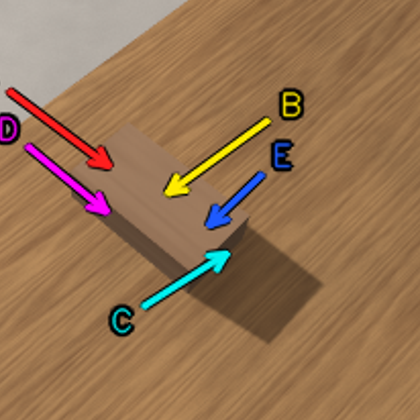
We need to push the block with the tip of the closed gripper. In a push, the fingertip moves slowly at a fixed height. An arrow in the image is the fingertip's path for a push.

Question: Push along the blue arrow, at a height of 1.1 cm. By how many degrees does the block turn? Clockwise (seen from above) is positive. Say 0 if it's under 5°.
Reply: 23
